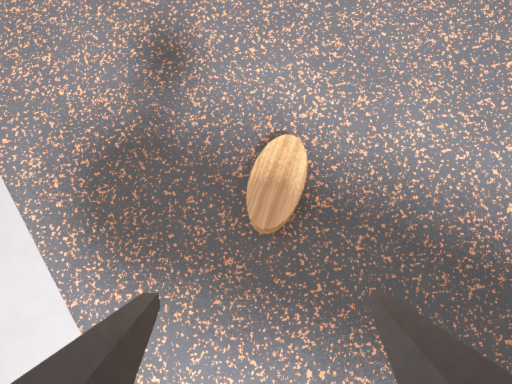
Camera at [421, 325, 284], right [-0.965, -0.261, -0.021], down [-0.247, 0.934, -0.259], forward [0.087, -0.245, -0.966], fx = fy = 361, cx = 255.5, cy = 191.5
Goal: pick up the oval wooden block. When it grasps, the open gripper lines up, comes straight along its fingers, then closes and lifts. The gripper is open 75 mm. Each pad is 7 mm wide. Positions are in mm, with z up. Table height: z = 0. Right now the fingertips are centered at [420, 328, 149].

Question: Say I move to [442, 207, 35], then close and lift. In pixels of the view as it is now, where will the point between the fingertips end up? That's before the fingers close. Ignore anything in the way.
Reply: [276, 124]

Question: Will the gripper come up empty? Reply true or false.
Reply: true

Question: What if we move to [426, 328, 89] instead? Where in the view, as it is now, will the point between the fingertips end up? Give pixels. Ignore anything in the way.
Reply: [253, 293]

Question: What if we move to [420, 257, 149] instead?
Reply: [308, 122]
